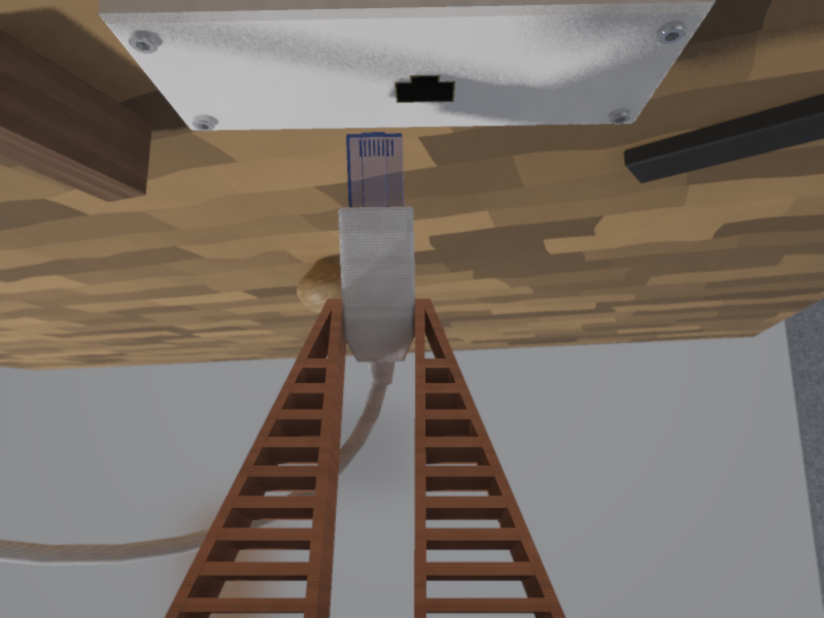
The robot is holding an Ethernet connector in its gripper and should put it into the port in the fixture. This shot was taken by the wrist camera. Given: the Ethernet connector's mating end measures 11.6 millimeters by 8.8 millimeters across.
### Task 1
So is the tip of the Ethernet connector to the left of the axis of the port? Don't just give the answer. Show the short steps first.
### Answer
Tip at (375, 135), port at (425, 92)
Gap along the axis ≈ 10.3 mm
Pushed straight in, it lands at (375, 91)
Its miss has a component of 49.6 px left
Scale that way ≈ 4.63 px/mm
Offset = 49.6 / 4.63 = 10.7 mm
Answer: Yes
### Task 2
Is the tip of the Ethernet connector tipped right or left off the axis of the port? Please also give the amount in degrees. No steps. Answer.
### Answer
Left, 1 degree
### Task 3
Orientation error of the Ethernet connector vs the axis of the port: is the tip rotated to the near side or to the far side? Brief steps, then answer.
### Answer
If it were straight, the Ethernet connector would be seen about 62° from end-on
It's seen about 83° from end-on
Its rear end leans 83 - 62 = 21° to the far side, so its tip points to the near side
Answer: Near side
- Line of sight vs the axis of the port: 58 degrees
